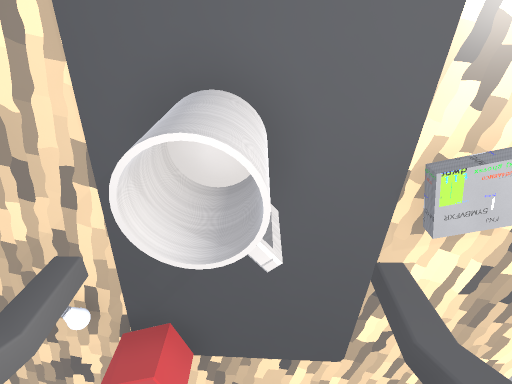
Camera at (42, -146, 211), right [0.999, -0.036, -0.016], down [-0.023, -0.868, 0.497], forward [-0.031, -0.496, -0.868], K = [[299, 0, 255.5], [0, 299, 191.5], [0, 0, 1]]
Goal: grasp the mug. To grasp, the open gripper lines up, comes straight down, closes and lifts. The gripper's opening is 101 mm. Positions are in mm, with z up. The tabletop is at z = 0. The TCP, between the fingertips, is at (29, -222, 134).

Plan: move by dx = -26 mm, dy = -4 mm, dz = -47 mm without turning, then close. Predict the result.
It's held firmly, and lifts cleanly.

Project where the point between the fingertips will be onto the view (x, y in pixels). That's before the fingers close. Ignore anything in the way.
(185, 208)
